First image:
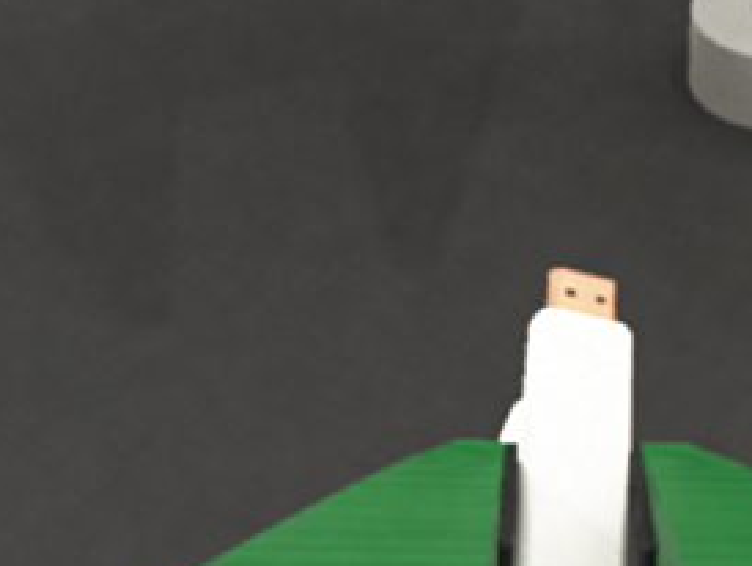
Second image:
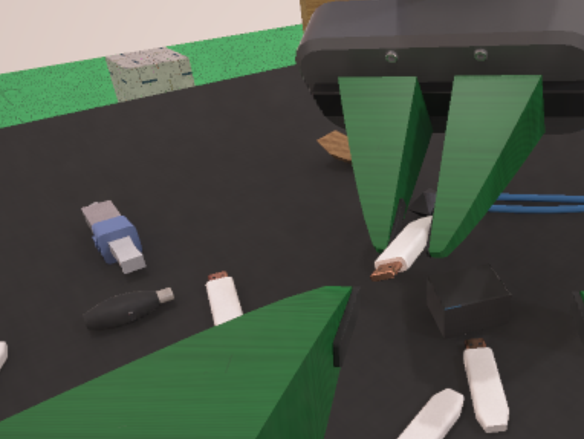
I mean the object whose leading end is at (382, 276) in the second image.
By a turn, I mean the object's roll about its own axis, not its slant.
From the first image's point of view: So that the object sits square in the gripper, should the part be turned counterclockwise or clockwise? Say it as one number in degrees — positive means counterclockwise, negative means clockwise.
17

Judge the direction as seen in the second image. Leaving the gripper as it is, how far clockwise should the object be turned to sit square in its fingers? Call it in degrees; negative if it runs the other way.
17

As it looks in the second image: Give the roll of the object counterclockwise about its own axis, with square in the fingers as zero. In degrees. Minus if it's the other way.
17
